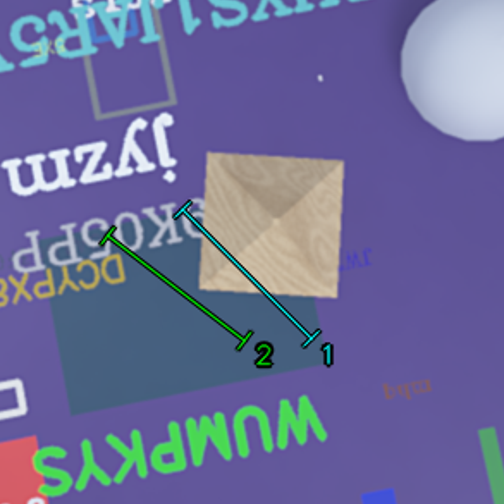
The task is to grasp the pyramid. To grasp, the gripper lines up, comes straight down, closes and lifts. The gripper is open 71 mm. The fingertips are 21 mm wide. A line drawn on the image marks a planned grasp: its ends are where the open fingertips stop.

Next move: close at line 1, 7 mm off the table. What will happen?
It slips out of the fingers as they lift.
